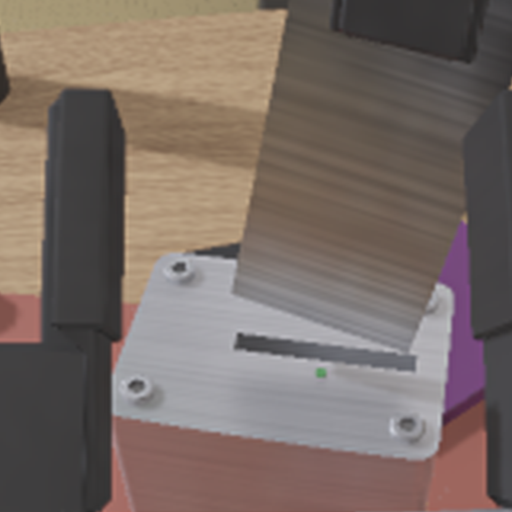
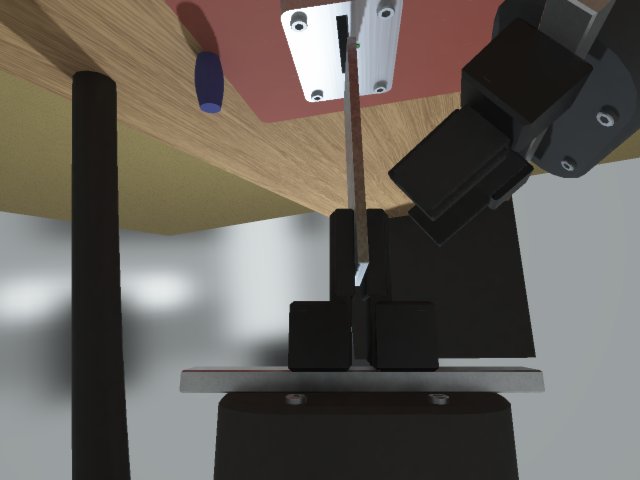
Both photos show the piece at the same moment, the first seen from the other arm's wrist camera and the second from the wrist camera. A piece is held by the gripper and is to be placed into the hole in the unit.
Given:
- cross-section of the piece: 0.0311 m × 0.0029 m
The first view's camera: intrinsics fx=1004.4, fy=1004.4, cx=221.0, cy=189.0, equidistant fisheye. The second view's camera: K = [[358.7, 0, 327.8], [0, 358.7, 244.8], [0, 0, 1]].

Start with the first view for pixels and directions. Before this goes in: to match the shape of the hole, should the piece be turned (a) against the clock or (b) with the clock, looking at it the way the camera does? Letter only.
a
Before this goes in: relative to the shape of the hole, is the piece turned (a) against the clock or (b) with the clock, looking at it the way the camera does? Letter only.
b
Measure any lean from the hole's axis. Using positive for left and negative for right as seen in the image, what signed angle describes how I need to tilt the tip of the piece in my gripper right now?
-11°
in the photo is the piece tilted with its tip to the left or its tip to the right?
left
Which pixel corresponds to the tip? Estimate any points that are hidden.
(321, 318)
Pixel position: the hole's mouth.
(324, 352)
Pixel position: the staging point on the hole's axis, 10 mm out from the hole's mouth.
(325, 314)
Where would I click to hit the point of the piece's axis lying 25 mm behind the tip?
(354, 208)
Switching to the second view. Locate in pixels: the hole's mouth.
(344, 47)
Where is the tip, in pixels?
(349, 72)
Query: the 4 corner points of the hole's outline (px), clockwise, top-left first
(335, 16), (347, 14), (351, 72), (341, 73)
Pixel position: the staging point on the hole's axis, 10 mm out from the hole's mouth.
(346, 72)
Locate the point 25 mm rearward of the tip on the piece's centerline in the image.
(351, 130)
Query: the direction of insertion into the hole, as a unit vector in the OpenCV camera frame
[-0.08, -0.99, 0.12]
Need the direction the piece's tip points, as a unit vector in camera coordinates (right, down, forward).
[-0.02, -0.95, 0.30]
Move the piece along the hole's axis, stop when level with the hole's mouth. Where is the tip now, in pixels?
(346, 48)
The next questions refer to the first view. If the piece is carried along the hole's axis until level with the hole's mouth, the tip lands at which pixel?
(320, 355)
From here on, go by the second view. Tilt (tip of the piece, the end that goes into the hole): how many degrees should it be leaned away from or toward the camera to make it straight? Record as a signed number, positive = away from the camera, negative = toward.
-11°
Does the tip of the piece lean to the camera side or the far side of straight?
It leans to the far side, by 11°.
